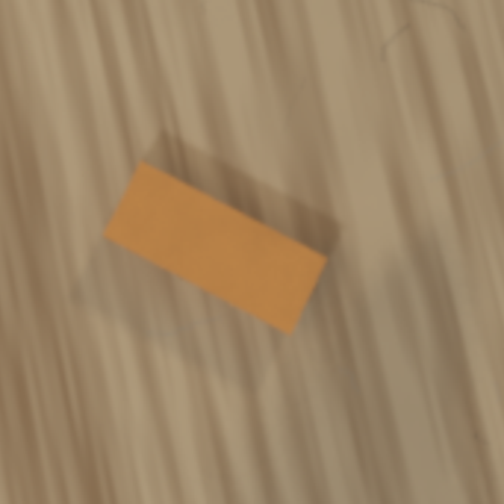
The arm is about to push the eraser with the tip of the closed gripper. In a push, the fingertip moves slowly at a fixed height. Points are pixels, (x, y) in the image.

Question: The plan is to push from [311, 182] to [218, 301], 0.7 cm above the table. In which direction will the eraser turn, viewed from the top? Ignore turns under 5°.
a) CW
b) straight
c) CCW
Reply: a
